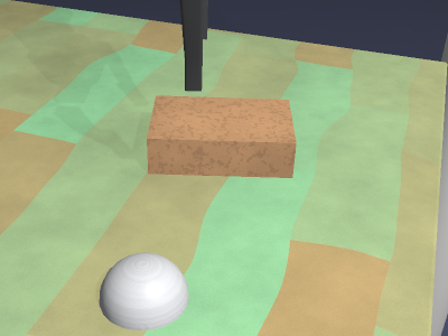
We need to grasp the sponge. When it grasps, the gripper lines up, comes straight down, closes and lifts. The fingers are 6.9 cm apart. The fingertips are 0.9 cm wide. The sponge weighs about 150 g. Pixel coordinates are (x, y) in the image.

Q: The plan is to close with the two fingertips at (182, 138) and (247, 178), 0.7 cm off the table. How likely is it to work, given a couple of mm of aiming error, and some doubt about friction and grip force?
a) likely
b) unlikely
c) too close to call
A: b
